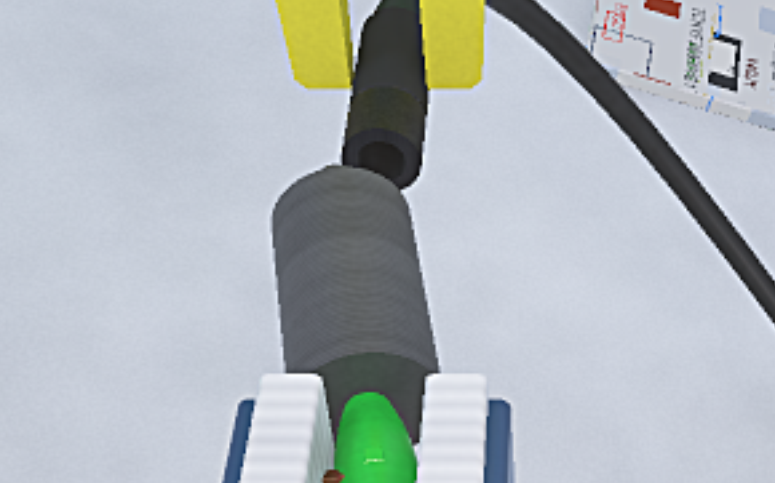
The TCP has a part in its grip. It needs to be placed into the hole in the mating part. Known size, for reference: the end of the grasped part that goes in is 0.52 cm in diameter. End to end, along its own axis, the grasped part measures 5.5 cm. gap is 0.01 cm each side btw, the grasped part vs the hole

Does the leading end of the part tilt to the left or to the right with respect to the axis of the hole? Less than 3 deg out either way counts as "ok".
Left

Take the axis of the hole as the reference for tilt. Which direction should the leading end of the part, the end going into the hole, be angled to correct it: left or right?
right

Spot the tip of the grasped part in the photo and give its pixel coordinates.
[336, 182]

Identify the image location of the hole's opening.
[381, 161]

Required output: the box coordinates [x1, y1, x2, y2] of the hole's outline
[356, 141, 405, 181]

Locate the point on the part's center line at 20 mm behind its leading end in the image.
[353, 310]

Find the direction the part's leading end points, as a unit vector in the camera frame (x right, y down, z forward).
[-0.19, -0.75, 0.63]

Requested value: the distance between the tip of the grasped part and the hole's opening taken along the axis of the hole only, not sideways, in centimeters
0.5

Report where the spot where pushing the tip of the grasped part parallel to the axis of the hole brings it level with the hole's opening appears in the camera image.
[340, 153]
